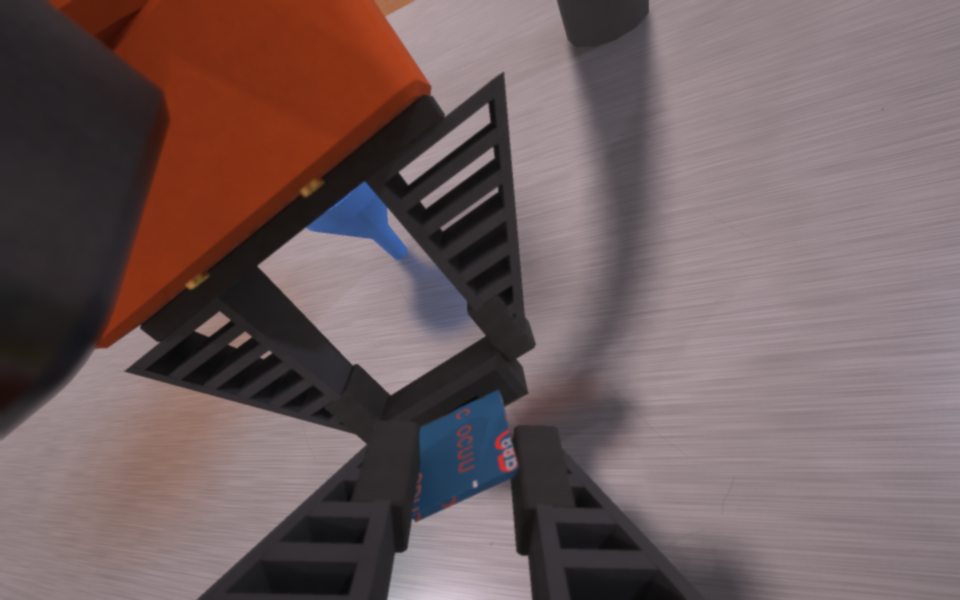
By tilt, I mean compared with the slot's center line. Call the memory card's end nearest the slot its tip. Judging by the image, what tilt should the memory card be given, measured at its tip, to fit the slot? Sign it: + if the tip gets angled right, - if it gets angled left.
3°
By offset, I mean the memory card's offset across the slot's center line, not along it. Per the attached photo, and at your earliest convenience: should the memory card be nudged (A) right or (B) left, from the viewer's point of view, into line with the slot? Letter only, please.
B
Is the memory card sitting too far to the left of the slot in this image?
No
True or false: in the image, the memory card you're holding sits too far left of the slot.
False
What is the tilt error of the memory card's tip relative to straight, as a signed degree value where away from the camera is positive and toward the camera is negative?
+9°
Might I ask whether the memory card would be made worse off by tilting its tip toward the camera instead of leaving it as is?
No
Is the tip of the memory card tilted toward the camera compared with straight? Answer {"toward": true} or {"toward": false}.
{"toward": false}
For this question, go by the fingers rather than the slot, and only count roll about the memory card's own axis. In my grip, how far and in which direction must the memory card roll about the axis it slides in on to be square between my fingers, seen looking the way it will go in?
28° clockwise
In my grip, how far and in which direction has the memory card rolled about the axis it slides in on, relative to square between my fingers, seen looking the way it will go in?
28° counterclockwise
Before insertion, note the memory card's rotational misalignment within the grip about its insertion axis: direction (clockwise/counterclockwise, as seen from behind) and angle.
Counterclockwise, 28°
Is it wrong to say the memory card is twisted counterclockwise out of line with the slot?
Yes
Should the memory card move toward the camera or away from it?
away
